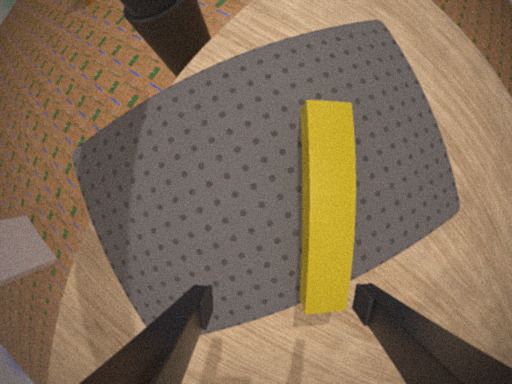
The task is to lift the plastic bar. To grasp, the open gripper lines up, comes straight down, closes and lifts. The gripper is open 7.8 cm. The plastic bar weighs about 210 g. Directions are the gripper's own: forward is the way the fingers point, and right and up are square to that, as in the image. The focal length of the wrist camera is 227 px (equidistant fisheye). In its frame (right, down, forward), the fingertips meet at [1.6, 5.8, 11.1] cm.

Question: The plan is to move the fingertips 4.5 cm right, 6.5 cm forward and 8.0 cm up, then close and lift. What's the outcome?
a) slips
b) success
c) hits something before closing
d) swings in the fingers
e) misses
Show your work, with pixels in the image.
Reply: Open fingertips: [288, 158] and [378, 162]
Their height above the table: 3.3 cm
Way in: clear.
Between the pads: nothing. They close 0.2 cm short of it.
Answer: e

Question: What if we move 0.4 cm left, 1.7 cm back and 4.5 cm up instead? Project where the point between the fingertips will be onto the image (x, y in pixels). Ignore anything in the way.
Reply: [286, 226]

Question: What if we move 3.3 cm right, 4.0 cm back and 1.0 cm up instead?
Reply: [379, 321]

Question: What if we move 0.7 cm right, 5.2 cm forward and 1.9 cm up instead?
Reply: [289, 241]

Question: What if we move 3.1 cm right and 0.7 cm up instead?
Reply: [342, 286]

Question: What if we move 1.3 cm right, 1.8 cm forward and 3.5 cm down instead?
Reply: [298, 329]

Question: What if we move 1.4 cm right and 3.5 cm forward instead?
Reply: [301, 274]

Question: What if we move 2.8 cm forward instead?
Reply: [281, 278]

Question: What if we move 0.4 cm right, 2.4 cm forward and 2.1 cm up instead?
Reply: [289, 250]
